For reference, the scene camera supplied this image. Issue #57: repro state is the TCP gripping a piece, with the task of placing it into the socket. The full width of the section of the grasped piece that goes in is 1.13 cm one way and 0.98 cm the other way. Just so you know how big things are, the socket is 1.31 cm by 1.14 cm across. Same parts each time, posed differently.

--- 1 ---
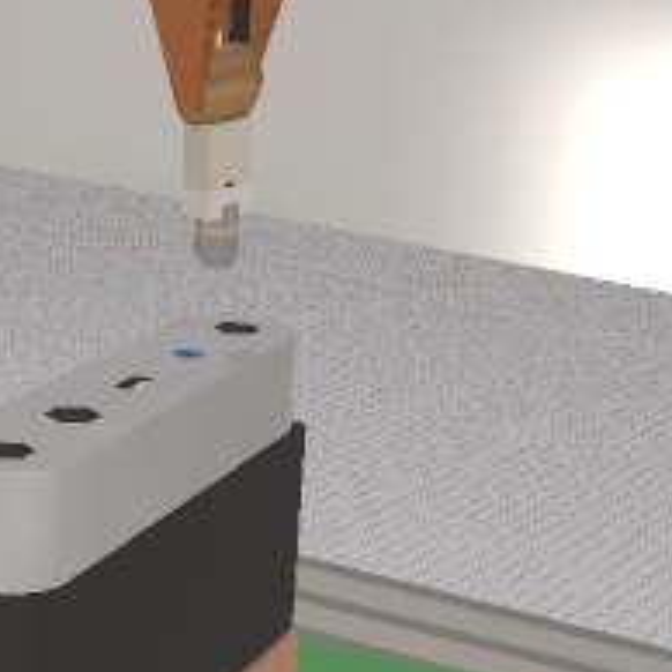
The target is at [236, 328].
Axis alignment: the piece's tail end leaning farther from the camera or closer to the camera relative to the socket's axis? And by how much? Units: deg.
Closer, 5 degrees
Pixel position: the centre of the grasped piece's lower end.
[216, 264]
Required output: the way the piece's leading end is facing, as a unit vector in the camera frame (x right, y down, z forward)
[-0.07, 0.94, 0.34]

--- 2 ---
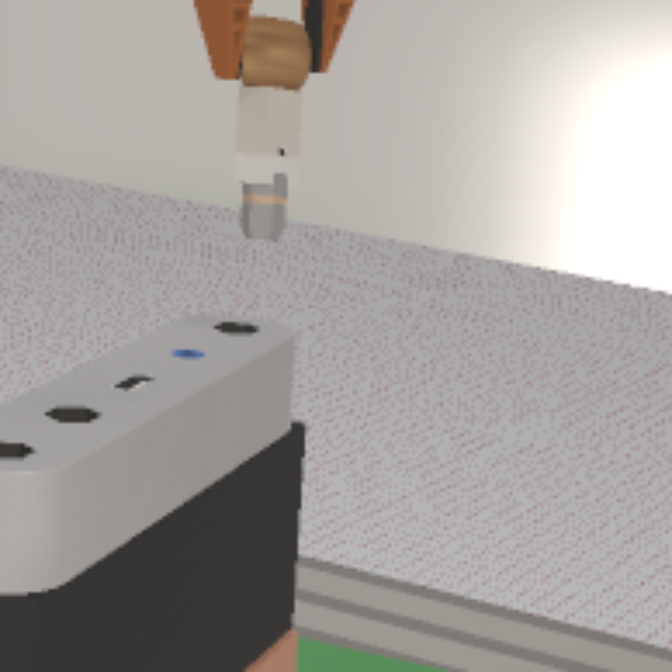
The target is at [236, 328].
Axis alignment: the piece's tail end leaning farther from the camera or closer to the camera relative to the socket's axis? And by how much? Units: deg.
Farther, 12 degrees
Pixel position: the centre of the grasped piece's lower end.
[261, 239]
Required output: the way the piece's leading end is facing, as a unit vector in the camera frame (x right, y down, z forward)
[-0.07, 1.00, 0.04]

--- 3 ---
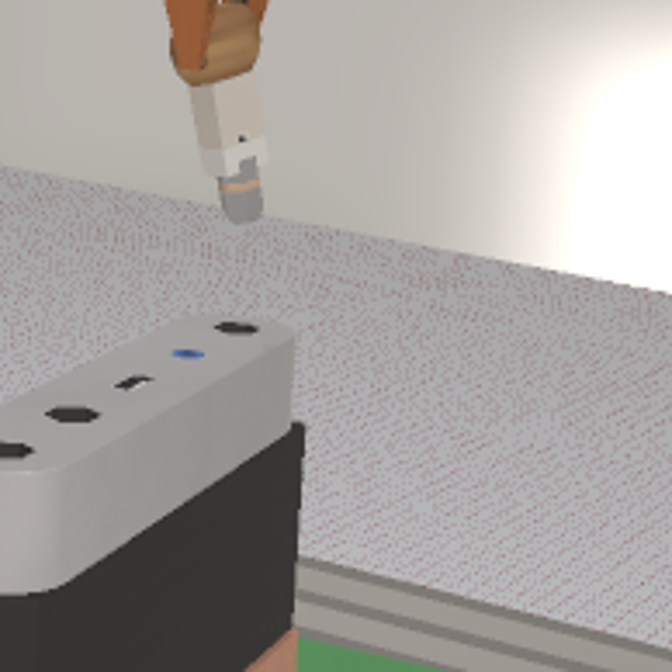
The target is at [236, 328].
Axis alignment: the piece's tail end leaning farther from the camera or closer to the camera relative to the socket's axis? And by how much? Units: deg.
Closer, 4 degrees
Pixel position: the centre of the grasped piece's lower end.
[245, 220]
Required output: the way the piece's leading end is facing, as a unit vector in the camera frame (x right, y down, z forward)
[0.11, 0.94, 0.33]

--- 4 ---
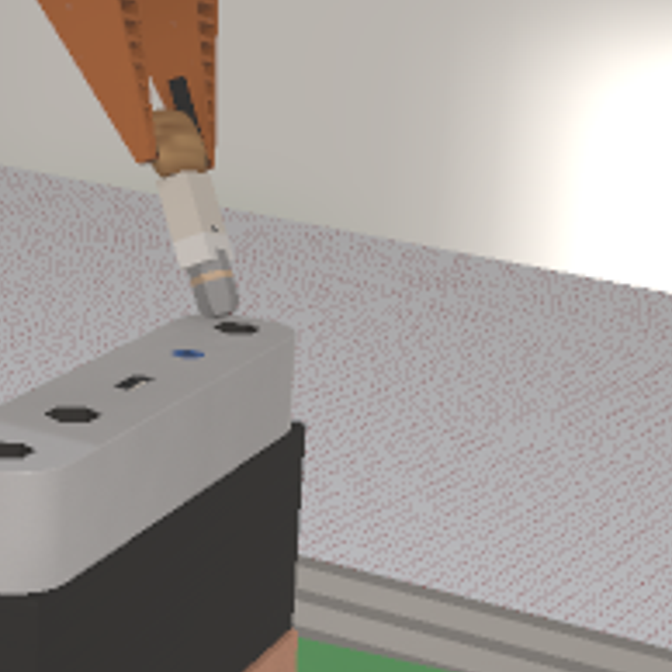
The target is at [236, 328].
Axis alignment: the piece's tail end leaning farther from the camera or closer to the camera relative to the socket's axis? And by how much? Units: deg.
Farther, 21 degrees
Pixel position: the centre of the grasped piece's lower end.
[222, 315]
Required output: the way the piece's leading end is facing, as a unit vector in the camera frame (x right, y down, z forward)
[0.28, 0.96, -0.06]

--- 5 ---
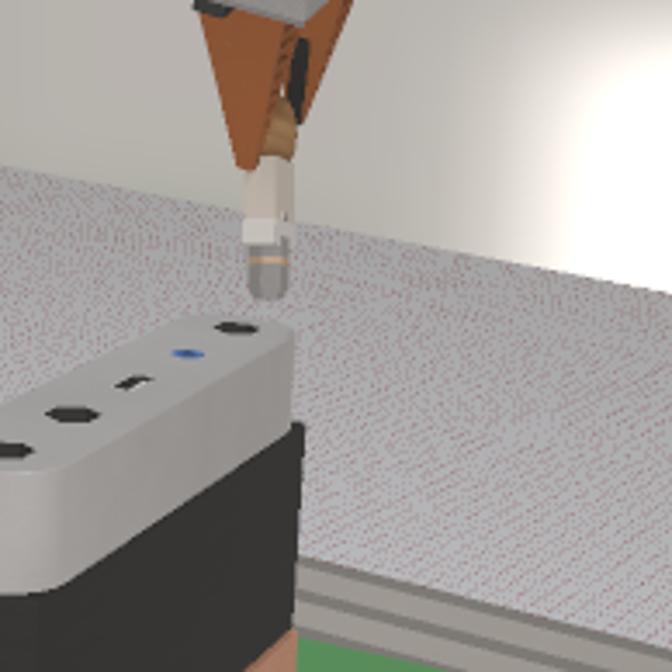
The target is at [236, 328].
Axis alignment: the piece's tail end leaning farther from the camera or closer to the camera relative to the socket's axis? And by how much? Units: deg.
Farther, 19 degrees
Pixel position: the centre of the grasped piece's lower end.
[267, 298]
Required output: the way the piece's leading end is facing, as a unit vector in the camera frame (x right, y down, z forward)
[0.00, 1.00, -0.08]

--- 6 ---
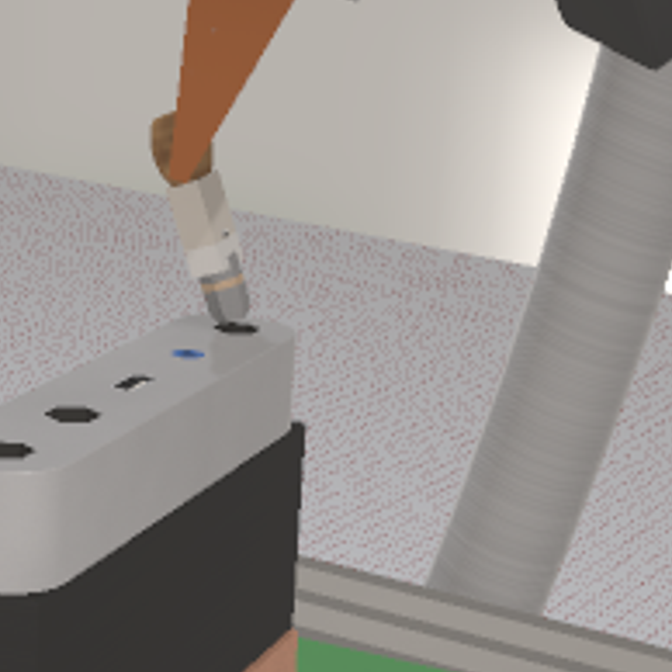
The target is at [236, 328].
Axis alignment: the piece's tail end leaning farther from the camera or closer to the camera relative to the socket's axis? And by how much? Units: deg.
Farther, 4 degrees
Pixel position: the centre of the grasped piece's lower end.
[233, 319]
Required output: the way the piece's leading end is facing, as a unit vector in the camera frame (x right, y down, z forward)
[0.25, 0.95, 0.21]

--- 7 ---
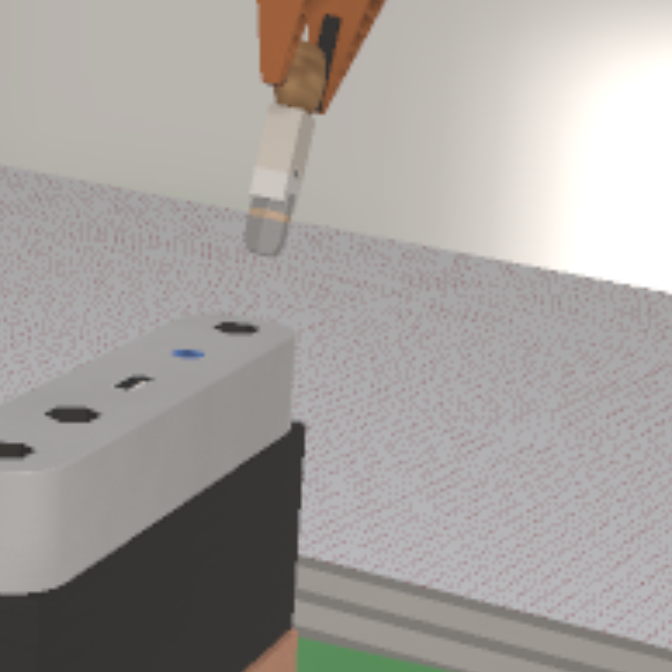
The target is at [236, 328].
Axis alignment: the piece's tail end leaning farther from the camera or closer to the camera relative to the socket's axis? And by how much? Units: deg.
Farther, 17 degrees
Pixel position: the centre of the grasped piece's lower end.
[261, 254]
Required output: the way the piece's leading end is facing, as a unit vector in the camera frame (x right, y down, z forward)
[-0.21, 0.98, -0.06]

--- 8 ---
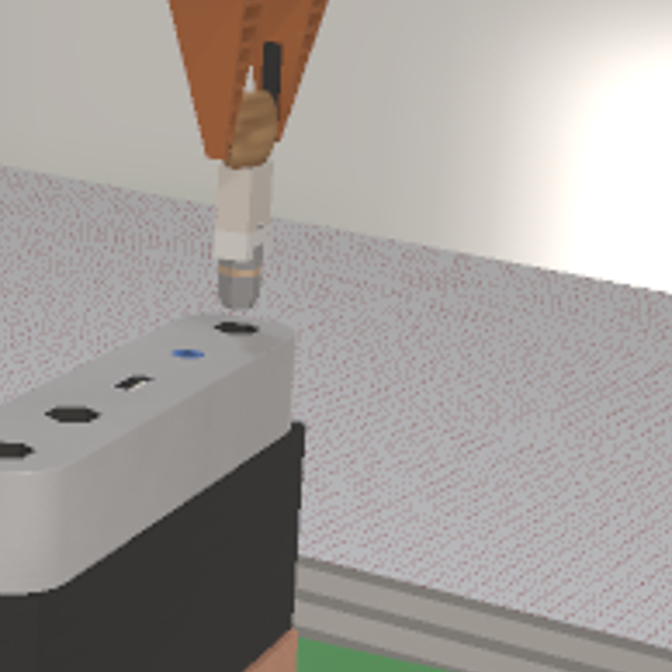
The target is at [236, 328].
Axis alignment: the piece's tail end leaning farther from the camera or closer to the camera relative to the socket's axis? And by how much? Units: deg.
0 degrees
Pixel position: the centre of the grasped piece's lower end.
[238, 306]
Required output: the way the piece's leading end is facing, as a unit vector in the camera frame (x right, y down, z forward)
[-0.10, 0.96, 0.25]
